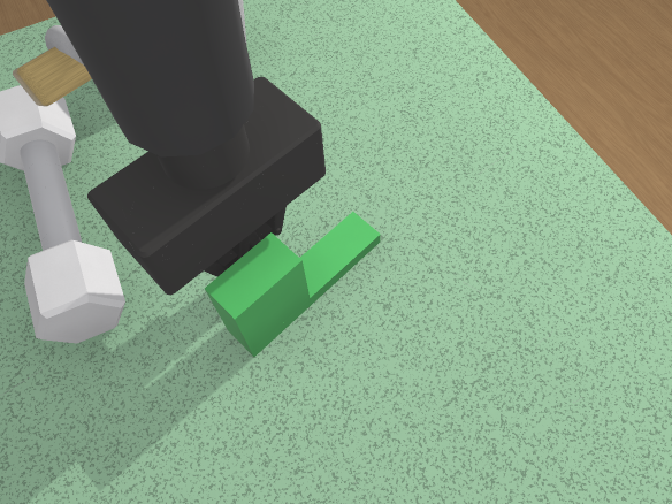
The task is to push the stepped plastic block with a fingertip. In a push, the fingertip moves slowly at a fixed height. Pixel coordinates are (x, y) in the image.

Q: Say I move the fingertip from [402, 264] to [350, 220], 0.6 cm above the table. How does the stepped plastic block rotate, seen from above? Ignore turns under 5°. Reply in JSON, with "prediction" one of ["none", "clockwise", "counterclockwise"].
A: {"prediction": "counterclockwise"}
